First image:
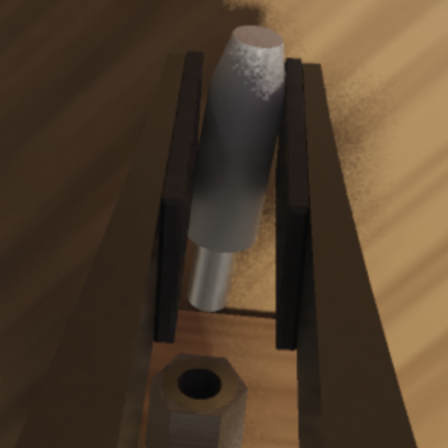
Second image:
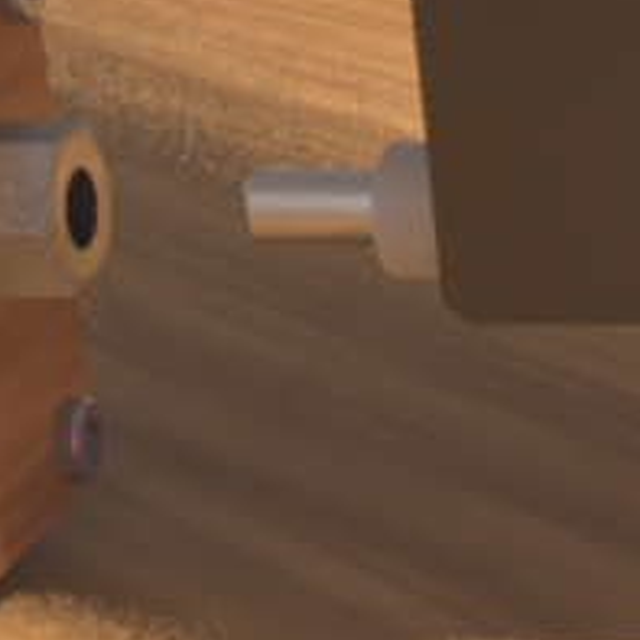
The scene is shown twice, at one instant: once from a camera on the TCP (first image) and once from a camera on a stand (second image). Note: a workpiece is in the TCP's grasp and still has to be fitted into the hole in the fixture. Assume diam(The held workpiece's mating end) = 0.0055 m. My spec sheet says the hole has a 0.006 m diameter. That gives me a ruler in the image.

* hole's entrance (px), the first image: [199, 384]
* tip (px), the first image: [206, 302]
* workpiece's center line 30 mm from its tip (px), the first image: [246, 98]
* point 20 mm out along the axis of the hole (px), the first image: [213, 255]
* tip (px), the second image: [252, 205]
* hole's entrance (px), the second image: [81, 208]
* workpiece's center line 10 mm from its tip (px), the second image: [383, 208]
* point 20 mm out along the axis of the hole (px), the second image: [346, 208]
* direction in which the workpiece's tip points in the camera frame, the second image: [-0.95, -0.06, 0.31]
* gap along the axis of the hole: 12.9 mm
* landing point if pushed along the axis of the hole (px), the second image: [81, 205]
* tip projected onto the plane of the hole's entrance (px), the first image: [198, 384]
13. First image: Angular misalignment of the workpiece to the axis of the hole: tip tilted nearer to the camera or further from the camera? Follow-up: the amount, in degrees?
further, 0.2°
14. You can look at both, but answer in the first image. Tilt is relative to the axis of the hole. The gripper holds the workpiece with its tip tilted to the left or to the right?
The tip is tilted to the left.
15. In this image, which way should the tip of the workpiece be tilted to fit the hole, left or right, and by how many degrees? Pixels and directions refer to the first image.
Right, 4.3 degrees
